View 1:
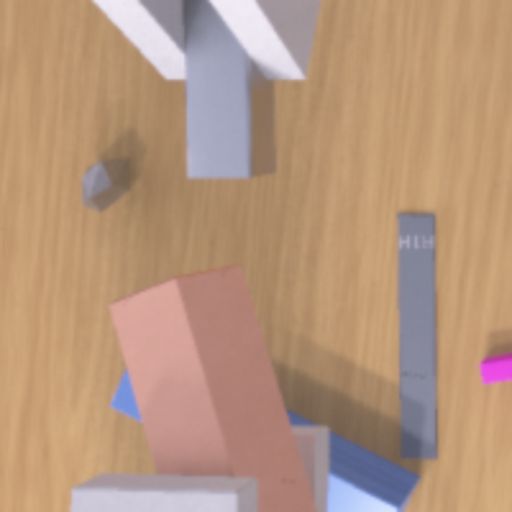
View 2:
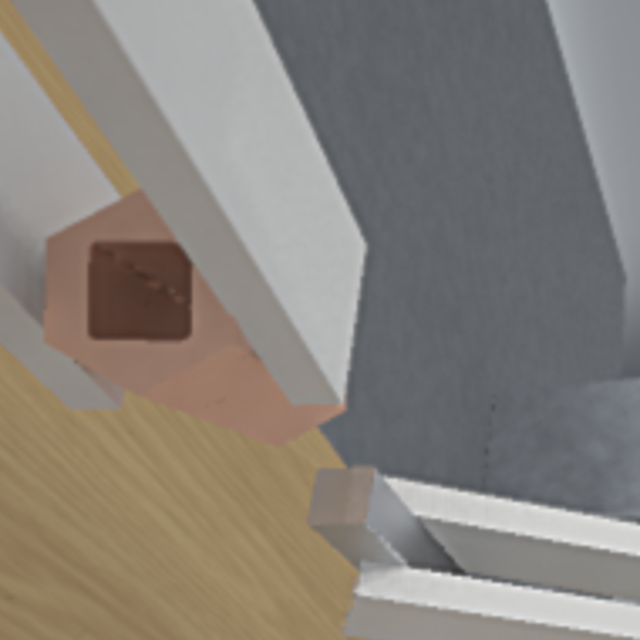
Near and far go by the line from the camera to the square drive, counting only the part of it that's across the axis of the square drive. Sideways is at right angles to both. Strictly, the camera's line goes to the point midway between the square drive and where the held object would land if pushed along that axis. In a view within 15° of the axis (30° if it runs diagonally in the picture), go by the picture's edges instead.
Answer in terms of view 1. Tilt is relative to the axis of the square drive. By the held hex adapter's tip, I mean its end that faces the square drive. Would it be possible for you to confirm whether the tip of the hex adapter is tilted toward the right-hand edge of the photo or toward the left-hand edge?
It is tilted toward the left-hand edge.

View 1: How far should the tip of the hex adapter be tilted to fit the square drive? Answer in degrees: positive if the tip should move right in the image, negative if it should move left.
+13.5°

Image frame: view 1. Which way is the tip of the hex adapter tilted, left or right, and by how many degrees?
Left, 13.5 degrees

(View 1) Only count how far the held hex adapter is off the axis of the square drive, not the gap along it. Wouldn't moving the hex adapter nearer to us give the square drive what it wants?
Yes

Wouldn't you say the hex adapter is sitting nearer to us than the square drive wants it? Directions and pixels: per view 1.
No

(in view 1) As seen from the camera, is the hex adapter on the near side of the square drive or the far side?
far

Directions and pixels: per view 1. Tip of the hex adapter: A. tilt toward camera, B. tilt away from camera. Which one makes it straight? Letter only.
A

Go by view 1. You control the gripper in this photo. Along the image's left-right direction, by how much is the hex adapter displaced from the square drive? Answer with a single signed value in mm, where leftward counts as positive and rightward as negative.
+5.5 mm

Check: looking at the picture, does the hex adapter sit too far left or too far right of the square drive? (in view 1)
Too far left
